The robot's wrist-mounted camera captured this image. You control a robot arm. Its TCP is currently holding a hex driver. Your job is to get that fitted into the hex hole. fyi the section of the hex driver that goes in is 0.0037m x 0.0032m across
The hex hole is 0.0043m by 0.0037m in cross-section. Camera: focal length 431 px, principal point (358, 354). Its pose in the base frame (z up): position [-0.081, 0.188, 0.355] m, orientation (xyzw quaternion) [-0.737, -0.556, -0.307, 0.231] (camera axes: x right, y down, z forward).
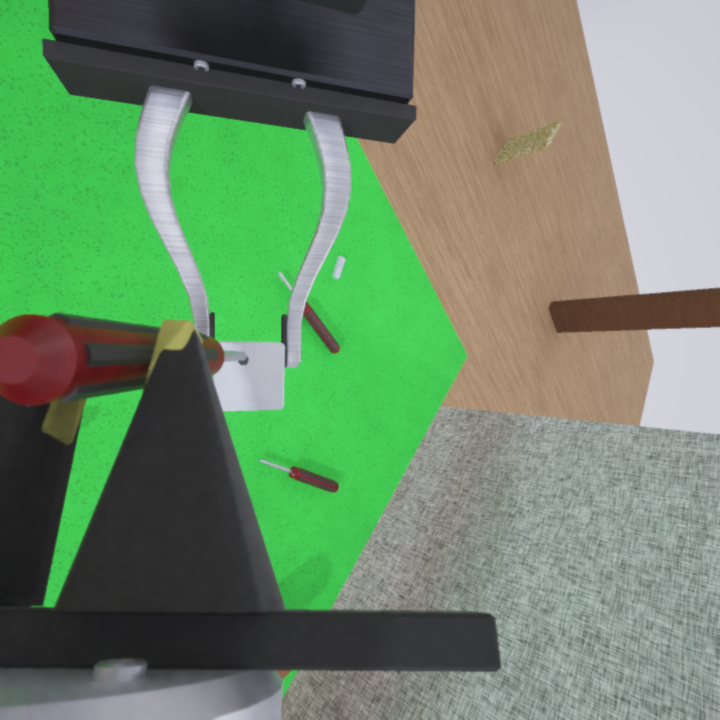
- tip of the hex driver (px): (242, 356)
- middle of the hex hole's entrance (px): (243, 360)
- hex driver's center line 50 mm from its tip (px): (192, 356)
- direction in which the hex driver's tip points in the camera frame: [-0.01, 0.00, 1.00]
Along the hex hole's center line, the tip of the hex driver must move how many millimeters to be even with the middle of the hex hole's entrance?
Unclear from nearly end-on: probably 0 to 13 mm. A look from the side would settle it.
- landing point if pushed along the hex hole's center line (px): (242, 355)
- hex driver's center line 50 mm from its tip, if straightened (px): (247, 365)
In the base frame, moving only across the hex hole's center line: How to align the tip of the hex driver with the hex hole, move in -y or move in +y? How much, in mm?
-y, 0.1 mm
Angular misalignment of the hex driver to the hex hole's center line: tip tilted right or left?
right
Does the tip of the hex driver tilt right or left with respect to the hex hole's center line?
right
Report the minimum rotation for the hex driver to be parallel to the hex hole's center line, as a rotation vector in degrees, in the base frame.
[-15, 6, 2]
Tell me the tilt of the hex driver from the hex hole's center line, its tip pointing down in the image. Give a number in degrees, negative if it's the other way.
3
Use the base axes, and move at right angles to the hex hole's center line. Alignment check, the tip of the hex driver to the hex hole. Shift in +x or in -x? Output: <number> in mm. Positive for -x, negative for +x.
-1.6
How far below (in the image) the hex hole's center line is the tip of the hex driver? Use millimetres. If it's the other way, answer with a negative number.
-1.6
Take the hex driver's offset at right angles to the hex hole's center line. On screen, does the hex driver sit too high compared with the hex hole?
Yes
